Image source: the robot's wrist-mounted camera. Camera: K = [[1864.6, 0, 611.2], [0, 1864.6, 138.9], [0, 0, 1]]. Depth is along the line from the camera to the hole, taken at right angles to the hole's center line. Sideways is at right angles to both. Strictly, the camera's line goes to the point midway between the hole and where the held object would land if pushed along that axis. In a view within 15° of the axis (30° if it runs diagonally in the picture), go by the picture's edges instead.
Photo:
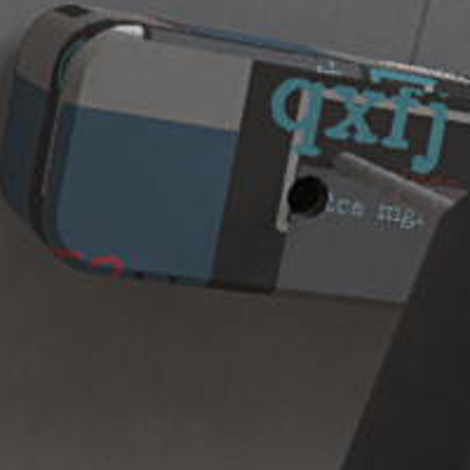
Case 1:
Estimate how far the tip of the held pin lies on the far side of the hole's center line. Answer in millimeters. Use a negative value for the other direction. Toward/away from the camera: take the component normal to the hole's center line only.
0

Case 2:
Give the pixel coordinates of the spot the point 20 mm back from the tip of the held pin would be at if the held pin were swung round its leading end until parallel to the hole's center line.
(420, 199)

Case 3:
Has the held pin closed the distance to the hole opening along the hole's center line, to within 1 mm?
yes

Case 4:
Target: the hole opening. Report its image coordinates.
(308, 197)

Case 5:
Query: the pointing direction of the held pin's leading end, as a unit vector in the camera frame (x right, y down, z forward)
[-0.45, -0.15, 0.88]

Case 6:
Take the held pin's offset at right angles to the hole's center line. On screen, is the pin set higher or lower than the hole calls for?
higher

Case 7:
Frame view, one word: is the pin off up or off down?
up

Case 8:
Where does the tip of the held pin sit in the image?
(333, 158)

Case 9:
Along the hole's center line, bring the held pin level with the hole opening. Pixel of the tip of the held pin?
(333, 158)

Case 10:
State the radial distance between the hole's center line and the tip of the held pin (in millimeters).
4 mm
